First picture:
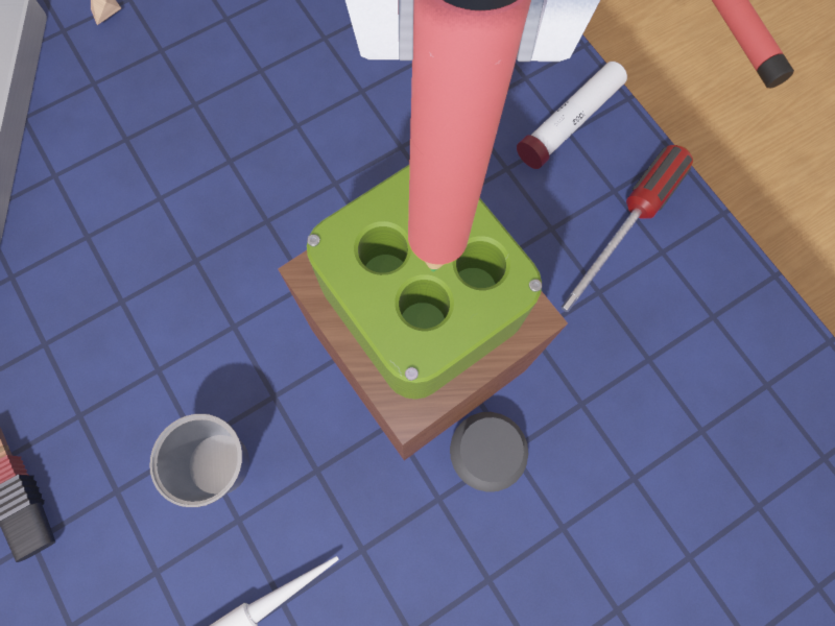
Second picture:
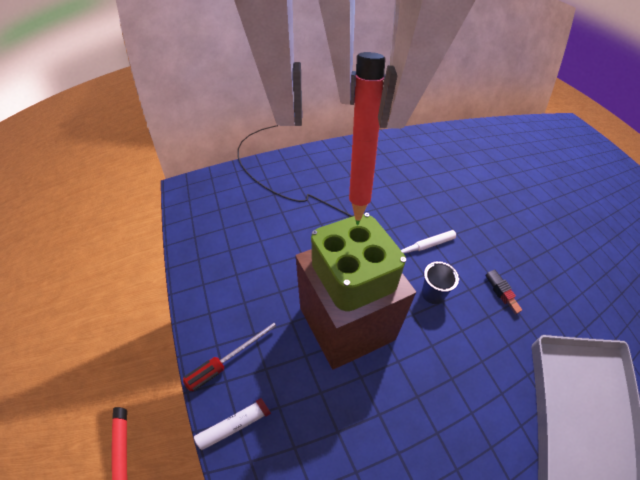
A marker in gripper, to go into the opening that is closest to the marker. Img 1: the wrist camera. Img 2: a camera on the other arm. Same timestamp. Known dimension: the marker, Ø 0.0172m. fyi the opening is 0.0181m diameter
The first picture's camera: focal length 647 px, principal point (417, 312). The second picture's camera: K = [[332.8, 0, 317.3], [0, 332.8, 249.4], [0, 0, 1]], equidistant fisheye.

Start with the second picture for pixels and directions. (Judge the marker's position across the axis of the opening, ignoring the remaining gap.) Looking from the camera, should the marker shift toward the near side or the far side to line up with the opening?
Far side

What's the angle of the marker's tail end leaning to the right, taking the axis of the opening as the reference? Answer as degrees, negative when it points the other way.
-1

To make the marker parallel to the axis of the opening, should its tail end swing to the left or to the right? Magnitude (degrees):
Right, 1 degree

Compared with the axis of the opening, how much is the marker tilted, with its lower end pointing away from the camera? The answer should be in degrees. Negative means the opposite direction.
-1

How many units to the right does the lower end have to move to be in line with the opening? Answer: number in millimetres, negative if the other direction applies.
2.7
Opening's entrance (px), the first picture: (424, 302)
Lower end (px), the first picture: (433, 269)
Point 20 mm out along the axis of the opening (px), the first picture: (425, 284)
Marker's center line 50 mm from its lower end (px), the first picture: (442, 202)
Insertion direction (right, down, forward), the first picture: [-0.01, 0.28, 0.96]
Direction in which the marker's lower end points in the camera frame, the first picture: [-0.02, 0.27, 0.96]
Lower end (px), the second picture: (357, 224)
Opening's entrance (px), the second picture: (359, 234)
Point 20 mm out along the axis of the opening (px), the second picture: (361, 217)
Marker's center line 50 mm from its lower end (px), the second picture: (362, 175)
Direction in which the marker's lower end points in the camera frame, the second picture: [0.01, 0.67, 0.75]
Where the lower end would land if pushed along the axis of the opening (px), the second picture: (355, 238)
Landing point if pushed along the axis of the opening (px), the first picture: (431, 286)
